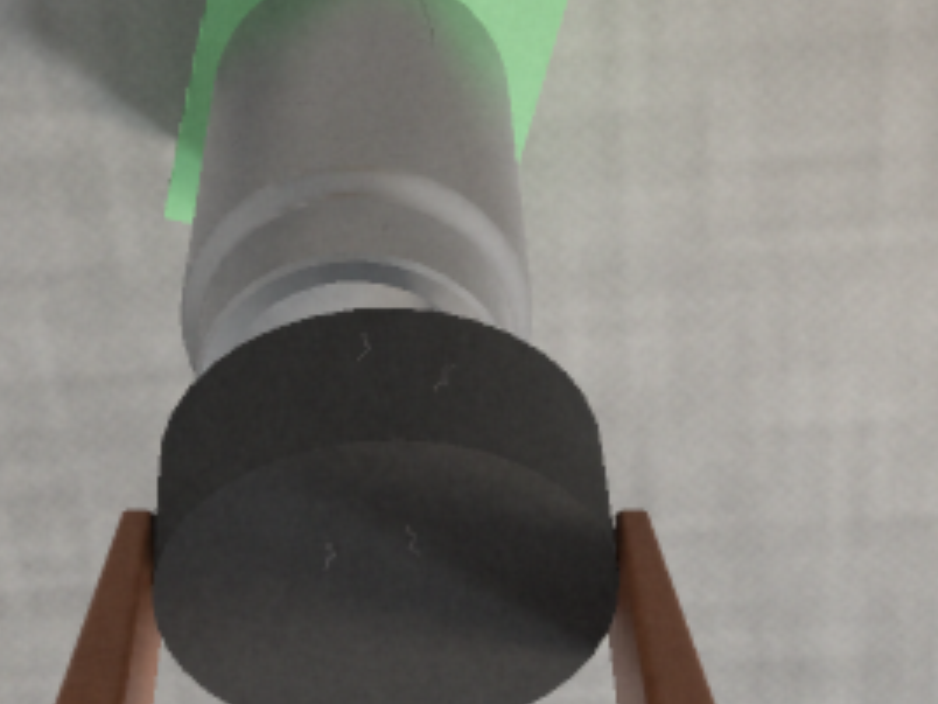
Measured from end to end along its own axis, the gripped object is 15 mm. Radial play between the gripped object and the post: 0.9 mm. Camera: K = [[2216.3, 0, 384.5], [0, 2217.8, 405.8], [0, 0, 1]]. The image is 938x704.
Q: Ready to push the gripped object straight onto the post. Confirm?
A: No. Swing the gripped object's tail end 12.3° nearer to the camera, pivoting on its leading end. Shift the gripped object 2 mm to the left and 10 mm further from the camera. Then guide it straight on.

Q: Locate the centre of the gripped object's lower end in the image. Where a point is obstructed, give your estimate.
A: (381, 467)

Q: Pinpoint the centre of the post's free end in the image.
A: (355, 397)

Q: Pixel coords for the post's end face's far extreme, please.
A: (354, 522)

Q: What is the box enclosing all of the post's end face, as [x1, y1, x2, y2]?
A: [200, 262, 509, 521]

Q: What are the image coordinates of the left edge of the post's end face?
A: (200, 395)

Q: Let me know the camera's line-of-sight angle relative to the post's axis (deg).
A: 32.9°

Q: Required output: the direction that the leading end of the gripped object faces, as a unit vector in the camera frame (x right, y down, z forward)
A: [-0.03, -0.71, 0.70]

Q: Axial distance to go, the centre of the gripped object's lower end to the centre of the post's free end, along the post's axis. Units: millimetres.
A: 26 mm

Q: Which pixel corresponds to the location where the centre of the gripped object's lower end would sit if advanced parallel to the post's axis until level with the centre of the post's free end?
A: (381, 312)

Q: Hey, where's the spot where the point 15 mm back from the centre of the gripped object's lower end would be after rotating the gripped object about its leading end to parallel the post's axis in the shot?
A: (380, 572)
